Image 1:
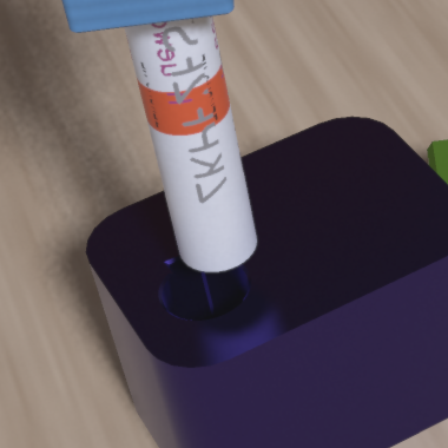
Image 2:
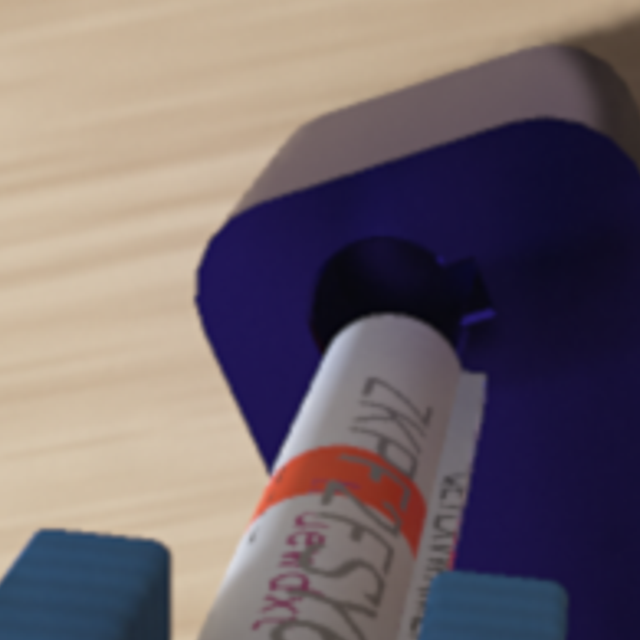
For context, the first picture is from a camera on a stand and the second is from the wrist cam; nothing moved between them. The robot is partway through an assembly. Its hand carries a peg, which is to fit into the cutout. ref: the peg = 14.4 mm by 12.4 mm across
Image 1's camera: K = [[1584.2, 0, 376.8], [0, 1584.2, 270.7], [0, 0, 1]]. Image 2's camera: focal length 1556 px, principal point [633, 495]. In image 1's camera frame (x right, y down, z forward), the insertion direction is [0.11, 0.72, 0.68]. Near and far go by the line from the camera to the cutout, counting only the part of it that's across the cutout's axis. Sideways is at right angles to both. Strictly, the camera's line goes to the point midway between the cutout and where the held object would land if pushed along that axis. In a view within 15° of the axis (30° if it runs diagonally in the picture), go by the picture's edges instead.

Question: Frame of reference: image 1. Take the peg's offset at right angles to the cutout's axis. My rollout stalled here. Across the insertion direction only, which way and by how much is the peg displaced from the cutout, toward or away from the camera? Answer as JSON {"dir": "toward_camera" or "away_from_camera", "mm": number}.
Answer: {"dir": "away_from_camera", "mm": 0.9}

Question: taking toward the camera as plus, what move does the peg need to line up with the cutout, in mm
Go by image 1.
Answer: +0.9 mm

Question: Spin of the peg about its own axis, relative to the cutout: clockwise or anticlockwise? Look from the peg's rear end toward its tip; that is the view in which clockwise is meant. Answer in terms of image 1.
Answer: clockwise

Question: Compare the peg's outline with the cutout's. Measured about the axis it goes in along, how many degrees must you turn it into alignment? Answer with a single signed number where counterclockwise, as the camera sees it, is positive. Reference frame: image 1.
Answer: +24.7 degrees

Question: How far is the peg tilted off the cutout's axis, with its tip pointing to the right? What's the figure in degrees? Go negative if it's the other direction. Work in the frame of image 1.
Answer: -0.7

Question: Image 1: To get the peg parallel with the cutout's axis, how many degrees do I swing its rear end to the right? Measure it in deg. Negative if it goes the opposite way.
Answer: -0.7

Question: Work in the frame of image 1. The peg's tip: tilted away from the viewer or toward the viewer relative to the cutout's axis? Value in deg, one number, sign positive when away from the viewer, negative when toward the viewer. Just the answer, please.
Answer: 1.0
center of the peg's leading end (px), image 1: [218, 244]
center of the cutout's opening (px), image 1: [204, 287]
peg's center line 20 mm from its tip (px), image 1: [196, 147]
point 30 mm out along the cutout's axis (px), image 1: [168, 141]
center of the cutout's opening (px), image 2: [388, 315]
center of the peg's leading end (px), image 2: [393, 381]
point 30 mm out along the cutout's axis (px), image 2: [342, 446]
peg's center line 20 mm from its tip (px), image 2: [359, 478]
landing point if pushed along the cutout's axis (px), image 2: [401, 352]
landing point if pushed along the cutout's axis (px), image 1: [226, 278]
